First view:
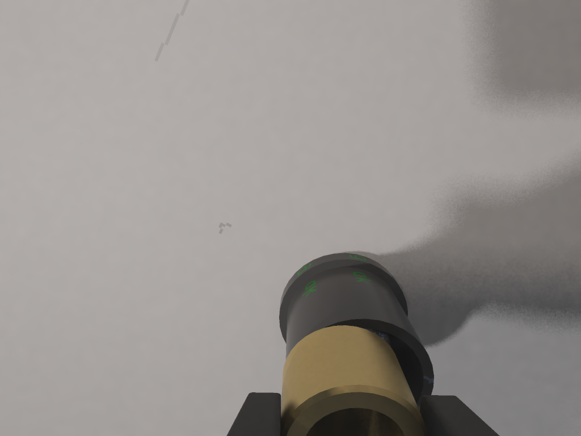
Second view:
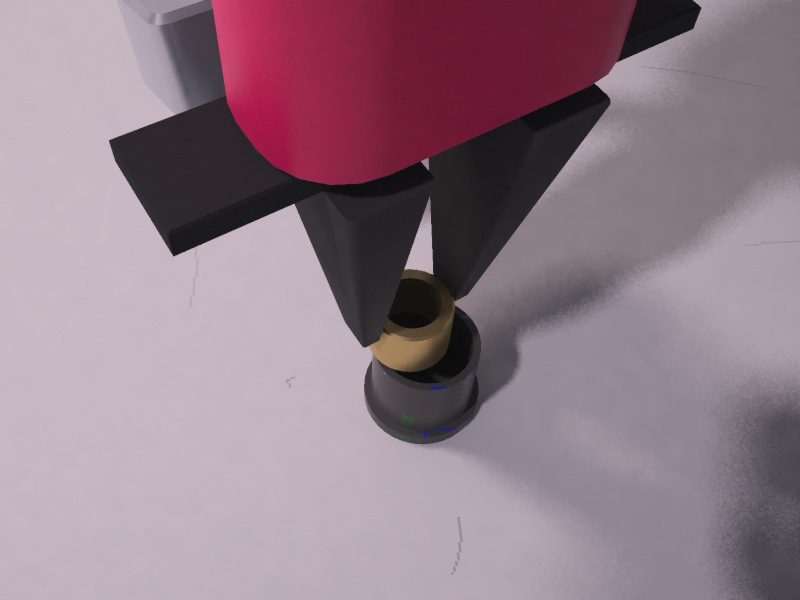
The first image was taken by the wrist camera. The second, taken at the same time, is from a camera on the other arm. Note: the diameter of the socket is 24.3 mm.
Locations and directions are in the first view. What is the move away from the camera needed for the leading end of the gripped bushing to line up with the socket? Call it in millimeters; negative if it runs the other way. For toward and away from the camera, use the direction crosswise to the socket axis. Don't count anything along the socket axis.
+4.1
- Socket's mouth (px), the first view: (359, 384)
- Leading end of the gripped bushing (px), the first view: (341, 376)
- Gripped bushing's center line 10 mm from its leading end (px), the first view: (349, 421)
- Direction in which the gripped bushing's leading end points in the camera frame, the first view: [0.01, -0.28, 0.96]
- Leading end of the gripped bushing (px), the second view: (408, 335)
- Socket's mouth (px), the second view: (427, 342)
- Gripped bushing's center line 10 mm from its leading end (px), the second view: (410, 314)
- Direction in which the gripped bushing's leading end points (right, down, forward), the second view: [-0.05, 0.57, 0.82]
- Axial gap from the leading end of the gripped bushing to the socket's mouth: 2.0 mm
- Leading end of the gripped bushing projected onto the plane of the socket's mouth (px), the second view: (407, 339)
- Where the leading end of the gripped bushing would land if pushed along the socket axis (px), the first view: (339, 369)
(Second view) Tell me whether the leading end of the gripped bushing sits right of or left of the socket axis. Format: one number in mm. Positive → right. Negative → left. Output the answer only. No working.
-5.0
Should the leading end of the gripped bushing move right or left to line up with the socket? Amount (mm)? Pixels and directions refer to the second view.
5.0 mm right
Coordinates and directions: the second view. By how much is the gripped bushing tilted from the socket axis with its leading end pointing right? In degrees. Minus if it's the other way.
0
